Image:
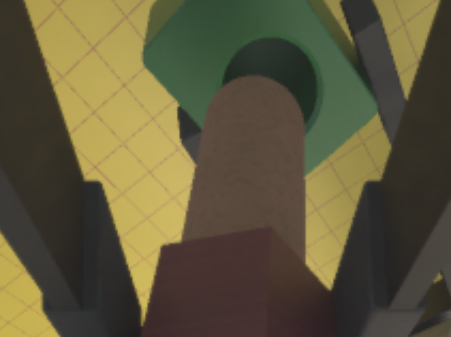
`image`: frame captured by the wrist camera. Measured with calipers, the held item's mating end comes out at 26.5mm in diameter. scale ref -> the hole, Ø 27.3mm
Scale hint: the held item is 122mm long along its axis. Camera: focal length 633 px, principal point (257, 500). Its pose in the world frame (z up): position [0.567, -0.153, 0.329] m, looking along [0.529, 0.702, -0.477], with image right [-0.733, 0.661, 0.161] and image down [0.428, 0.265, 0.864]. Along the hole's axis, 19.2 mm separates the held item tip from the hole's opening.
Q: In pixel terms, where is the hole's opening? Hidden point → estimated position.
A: (269, 96)
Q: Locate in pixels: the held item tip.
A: (254, 129)
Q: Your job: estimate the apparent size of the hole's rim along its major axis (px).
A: 108 px
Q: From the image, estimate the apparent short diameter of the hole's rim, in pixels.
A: 96 px
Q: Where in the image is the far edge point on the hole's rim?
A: (274, 146)
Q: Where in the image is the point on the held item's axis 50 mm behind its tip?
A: (244, 235)
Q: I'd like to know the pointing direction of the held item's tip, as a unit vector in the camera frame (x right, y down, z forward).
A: [0.04, -0.81, 0.59]
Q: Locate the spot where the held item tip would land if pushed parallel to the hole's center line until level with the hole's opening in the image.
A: (251, 98)
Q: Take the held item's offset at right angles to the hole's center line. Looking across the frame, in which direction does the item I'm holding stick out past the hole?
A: To the left.
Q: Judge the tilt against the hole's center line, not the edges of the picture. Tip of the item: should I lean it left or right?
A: Left.
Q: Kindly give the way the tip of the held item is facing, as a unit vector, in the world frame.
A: [-0.06, 0.23, -0.97]
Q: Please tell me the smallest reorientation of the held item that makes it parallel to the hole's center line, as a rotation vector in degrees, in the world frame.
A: [-3, -4, -1]
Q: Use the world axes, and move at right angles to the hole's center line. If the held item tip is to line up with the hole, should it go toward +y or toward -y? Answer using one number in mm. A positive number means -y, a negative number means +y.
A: -3
